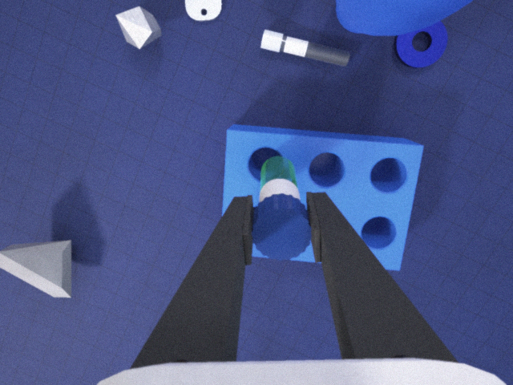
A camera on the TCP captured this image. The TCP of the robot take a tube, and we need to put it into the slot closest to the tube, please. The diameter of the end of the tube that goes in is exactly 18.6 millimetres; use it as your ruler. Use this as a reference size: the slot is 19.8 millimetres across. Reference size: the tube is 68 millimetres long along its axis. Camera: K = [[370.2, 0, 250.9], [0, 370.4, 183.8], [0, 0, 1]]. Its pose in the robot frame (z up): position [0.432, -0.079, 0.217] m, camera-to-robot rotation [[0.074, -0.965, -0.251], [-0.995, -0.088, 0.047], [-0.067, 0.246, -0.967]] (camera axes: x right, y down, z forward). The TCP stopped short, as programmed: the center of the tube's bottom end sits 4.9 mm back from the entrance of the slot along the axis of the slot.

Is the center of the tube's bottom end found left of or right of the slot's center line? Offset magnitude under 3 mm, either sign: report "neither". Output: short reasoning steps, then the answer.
Tip at (278, 171), slot at (265, 165)
Gap along the axis ≈ 4.9 mm
Pushed straight in, it lands at (278, 169)
Its miss has a component of 12.3 px right
Scale that way ≈ 1.77 px/mm
Offset = 12.3 / 1.77 = 6.9 mm
Final answer: right
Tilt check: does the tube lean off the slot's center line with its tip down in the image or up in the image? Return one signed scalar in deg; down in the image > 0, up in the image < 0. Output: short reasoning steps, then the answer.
Tip at (278, 171)
50 mm back along its center line: (280, 213)
If it were straight, that would be at (278, 196)
The difference has a component of 16.8 px down in the image
At about 2.25 px/mm, that's 16.8 / 2.25 = 7.5 mm
Its tail end leans asin(7.5 / 50) = 9° that way, so its tip points up in the image
Final answer: -9
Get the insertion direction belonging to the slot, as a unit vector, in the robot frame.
[0.00, 0.00, -1.00]
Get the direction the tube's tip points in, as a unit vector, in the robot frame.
[0.15, 0.03, -0.99]
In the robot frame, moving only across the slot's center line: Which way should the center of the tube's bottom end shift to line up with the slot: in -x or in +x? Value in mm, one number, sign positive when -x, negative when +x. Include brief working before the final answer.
Move right ≈ -6.9 mm, along [0.07, -1.00, 0.00]
Move down in the image ≈ -2.6 mm, along [-1.00, -0.07, 0.00]
x: -6.9 × 0.07 + -2.6 × -1.0 = 2.1 mm
Final answer: -2.1
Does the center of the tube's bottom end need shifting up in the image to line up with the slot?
yes
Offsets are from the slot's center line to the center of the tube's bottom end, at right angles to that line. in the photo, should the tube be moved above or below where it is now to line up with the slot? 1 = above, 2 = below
1
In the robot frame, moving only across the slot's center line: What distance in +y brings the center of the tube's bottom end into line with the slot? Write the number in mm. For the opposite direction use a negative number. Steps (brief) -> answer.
Move right ≈ -6.9 mm, along [0.07, -1.00, 0.00]
Move down in the image ≈ -2.6 mm, along [-1.00, -0.07, 0.00]
y: -6.9 × -1.0 + -2.6 × -0.07 = 7.1 mm
Final answer: 7.1
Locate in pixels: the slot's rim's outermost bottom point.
(265, 182)
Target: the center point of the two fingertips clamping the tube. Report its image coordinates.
(279, 207)
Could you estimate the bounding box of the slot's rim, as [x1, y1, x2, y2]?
[248, 147, 283, 182]
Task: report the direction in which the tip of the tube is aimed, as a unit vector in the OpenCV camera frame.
[0.05, -0.39, 0.92]
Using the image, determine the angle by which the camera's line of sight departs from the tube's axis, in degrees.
21 degrees
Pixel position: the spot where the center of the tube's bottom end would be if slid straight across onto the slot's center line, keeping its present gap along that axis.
(265, 166)
